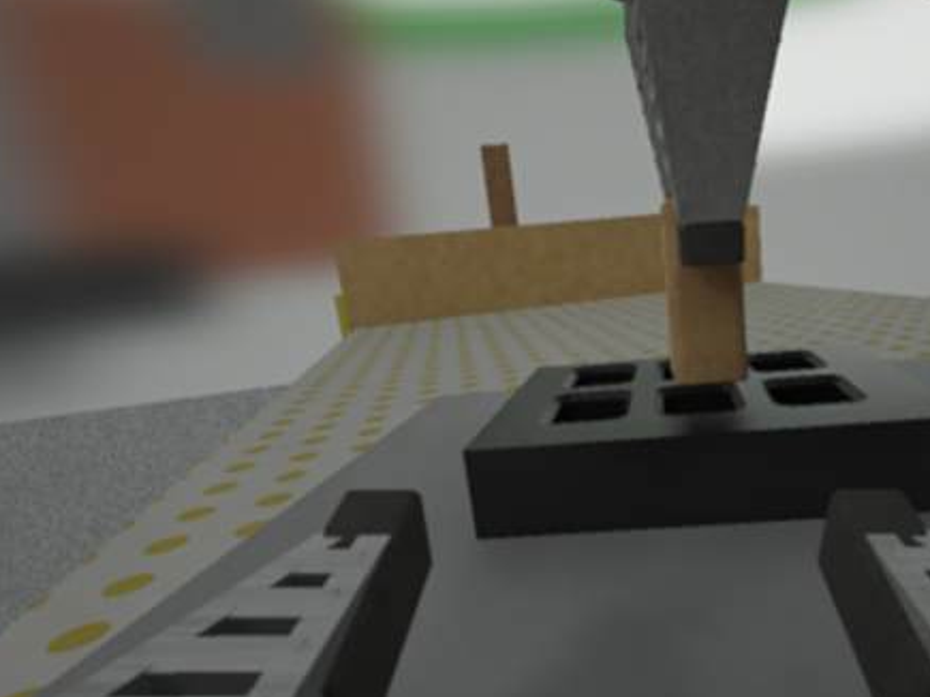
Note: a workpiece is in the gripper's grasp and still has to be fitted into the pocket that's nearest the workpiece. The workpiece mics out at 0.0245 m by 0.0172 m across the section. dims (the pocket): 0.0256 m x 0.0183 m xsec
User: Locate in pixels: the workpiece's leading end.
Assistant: (707, 374)

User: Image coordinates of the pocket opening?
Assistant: (697, 397)

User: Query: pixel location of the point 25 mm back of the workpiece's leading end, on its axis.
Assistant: (701, 274)

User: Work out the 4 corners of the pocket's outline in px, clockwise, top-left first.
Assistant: (662, 387), (728, 382), (739, 408), (662, 414)

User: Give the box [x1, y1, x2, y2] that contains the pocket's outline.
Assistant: [662, 382, 739, 414]

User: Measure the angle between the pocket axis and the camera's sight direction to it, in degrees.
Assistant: 75 deg

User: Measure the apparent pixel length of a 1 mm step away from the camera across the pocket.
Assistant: 1.0

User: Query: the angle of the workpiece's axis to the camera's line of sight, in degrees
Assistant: 79 deg

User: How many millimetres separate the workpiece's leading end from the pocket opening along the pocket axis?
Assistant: 6 mm

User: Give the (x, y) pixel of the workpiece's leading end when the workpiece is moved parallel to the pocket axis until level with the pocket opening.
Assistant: (709, 397)

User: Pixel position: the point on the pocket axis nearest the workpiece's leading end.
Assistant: (696, 374)

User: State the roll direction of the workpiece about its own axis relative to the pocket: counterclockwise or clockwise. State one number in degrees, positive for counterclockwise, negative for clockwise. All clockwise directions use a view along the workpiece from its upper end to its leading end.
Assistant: +2

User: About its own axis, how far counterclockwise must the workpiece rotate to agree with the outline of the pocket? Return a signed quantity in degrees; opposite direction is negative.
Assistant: -2

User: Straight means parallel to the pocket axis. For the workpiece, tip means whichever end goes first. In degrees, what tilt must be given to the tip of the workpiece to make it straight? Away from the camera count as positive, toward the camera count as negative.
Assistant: +2°
